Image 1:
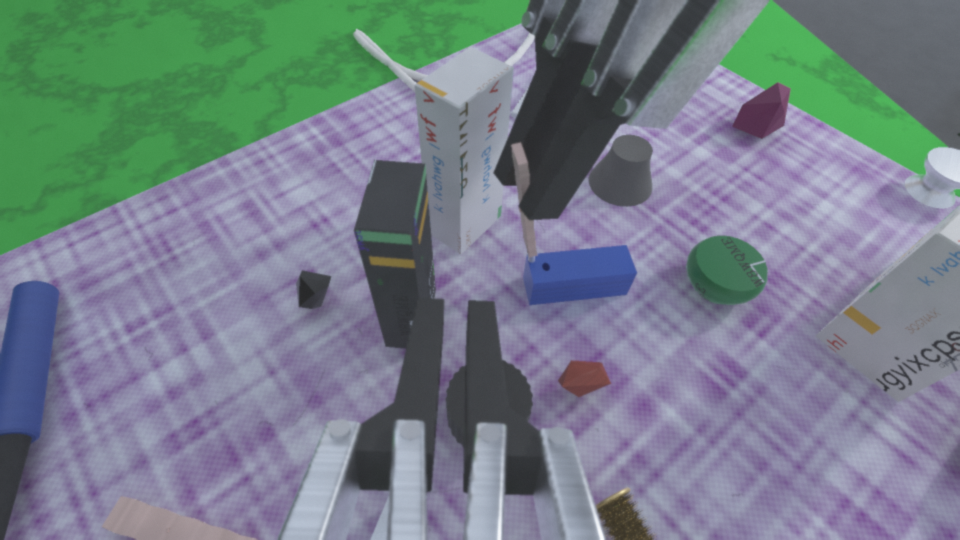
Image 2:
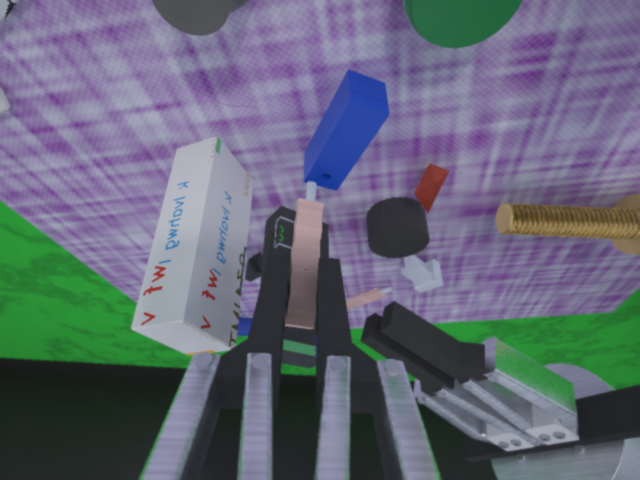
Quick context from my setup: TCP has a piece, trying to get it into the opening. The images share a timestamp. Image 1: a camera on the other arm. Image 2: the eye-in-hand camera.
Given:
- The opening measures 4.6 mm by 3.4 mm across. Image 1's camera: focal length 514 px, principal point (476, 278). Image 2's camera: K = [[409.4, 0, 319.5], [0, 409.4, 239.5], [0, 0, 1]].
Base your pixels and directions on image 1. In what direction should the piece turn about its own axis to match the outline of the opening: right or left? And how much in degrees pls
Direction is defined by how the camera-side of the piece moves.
Hard to tell from this view: probably between 6° left and 22° right. I'd look again from closer, or from another side.
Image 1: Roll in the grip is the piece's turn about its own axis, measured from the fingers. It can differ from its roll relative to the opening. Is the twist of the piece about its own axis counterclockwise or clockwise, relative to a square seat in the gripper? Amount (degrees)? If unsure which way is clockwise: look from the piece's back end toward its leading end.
Can't tell exactly from this view: somewhere between 21° clockwise and 7° counterclockwise. A closer look or another angle would help.
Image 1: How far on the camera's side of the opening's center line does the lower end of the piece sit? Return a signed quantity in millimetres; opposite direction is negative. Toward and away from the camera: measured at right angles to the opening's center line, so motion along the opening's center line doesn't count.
-2.1
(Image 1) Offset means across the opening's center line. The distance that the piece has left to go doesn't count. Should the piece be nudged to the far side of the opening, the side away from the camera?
No
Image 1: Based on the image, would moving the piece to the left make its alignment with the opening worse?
Yes
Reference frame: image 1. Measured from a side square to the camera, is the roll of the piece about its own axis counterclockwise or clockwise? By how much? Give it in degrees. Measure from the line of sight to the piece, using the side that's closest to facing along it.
Unclear from this view: probably between 10° clockwise and 20° counterclockwise. A closer look or another angle would help.
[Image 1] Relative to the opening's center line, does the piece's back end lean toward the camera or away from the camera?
toward
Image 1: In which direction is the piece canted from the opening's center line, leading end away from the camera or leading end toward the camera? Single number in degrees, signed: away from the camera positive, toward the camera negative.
+3
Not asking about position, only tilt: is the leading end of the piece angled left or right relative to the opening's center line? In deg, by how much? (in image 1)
right, 10°
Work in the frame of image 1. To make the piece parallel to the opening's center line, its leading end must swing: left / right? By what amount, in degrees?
left, 10°
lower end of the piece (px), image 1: (531, 259)
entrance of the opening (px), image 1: (546, 266)
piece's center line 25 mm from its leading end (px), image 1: (527, 222)
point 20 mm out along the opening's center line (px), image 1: (552, 237)
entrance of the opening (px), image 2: (326, 176)
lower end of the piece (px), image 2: (311, 183)
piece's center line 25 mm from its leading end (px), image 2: (307, 236)
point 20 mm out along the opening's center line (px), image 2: (327, 214)
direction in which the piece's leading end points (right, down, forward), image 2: [0.07, -0.92, 0.40]
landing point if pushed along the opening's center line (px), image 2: (311, 181)
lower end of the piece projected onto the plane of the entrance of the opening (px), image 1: (531, 260)
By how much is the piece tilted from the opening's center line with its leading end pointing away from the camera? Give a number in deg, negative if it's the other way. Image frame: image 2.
-9
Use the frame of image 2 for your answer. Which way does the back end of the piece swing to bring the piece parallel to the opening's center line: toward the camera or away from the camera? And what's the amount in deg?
toward, 9°
